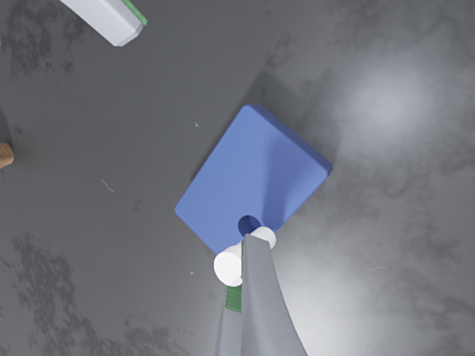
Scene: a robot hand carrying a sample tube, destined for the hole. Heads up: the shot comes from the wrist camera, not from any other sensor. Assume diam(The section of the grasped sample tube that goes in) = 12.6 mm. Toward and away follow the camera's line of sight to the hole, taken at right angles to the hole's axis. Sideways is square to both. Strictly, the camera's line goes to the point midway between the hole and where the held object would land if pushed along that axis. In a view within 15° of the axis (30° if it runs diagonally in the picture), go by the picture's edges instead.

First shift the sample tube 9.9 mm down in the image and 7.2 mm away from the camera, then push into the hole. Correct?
Not yet. That move goes the wrong way. Swing the sample tube's rear end 3 degrees down in the image, pivoting on its tip. Shift the sample tube 9.9 mm up in the image and 7.2 mm away from the camera. Then push it straight in.
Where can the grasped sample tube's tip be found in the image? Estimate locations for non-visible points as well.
(265, 237)
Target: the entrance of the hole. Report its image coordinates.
(249, 227)
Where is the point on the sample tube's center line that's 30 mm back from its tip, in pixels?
(239, 260)
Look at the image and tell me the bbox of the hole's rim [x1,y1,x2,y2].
[237, 215, 261, 240]
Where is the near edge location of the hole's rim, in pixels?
(257, 219)
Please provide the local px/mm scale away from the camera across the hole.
1.5
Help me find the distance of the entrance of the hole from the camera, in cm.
17.3 cm
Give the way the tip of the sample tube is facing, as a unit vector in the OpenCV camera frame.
[0.47, -0.17, 0.86]
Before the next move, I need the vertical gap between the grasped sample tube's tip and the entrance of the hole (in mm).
7.2 mm
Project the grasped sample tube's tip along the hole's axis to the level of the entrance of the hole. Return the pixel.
(269, 232)
